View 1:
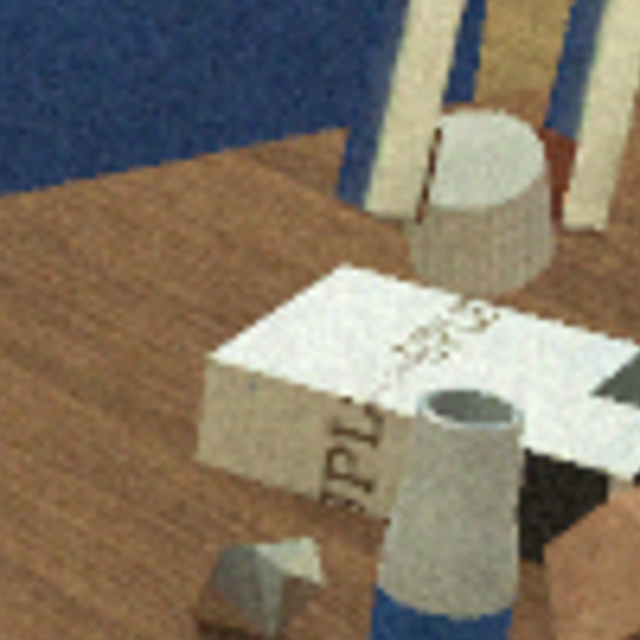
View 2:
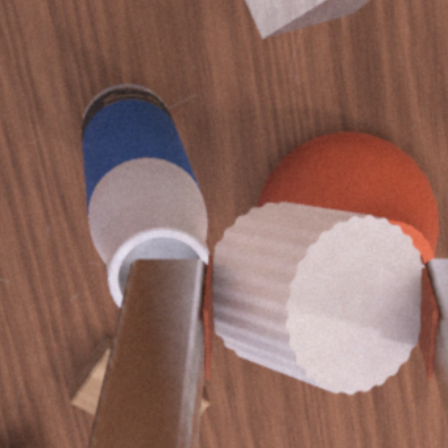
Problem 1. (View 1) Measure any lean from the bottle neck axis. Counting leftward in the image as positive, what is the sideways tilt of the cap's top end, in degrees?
11°

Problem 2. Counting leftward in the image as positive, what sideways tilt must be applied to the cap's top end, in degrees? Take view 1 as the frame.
-11°

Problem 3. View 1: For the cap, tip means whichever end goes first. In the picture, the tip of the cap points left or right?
right

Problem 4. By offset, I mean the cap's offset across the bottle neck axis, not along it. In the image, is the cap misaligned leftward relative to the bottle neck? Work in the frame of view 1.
Yes

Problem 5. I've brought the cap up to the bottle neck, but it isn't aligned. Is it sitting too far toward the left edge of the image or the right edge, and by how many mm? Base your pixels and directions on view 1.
The left edge, 1.7 mm

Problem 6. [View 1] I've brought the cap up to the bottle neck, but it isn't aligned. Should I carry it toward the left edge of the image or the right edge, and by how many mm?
The right edge, 1.7 mm

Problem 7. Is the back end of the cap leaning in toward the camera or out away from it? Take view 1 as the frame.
toward

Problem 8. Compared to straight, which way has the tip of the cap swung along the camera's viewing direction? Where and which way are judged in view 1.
Away from the camera

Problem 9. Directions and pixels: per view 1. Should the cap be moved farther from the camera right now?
Yes
